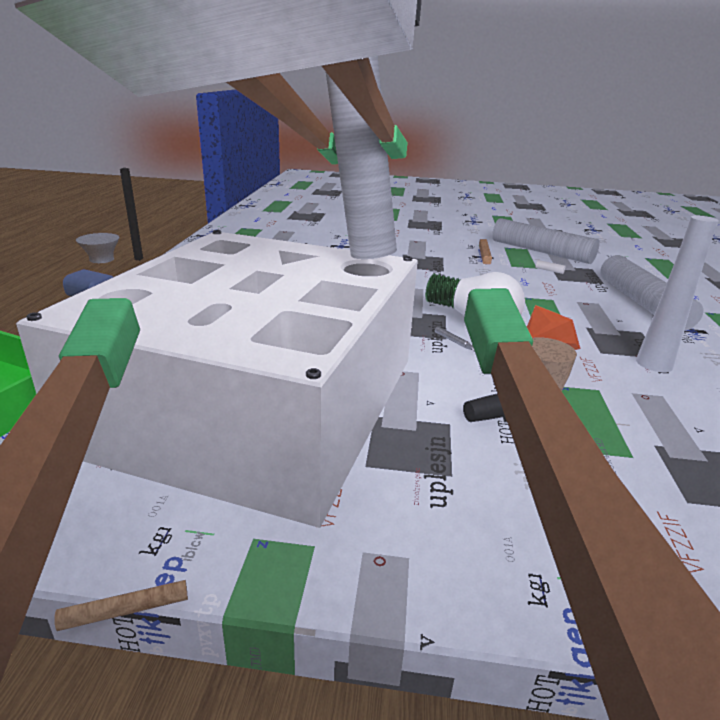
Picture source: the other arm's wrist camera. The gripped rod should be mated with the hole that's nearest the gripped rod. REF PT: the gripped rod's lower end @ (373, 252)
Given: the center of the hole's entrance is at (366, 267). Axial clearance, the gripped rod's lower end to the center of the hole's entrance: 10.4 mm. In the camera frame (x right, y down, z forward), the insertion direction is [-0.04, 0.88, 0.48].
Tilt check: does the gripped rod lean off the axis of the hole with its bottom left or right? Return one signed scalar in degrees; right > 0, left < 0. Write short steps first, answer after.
Bottom at (373, 252)
50 mm back along its center line: (363, 167)
If it were straight, that would be at (378, 166)
The difference has a component of 14.7 px left
At about 1.75 px/mm, that's 14.7 / 1.75 = 8.4 mm
Its upper end leans asin(8.4 / 50) = 10° that way, so its bottom points right
Final answer: 10

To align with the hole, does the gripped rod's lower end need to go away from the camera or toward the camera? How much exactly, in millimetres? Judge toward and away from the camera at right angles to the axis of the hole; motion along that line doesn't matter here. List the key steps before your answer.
Bottom at (373, 252), hole at (366, 267)
Gap along the axis ≈ 10.4 mm
Pushed straight in, it lands at (372, 268)
Its miss has a component of 0.8 px toward the camera
Scale that way ≈ 0.53 px/mm
Offset = 0.8 / 0.53 = 1.5 mm
Final answer: away, 1.5 mm

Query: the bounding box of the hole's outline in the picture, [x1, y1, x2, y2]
[343, 260, 389, 275]

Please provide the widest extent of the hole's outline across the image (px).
46 px

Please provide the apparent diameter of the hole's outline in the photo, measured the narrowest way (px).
15 px

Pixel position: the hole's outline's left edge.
(343, 266)

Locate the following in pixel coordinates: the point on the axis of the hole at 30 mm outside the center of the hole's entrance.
(368, 219)

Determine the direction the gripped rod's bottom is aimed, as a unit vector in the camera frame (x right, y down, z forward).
[0.13, 0.89, 0.43]

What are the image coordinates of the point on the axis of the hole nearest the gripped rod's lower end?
(367, 251)
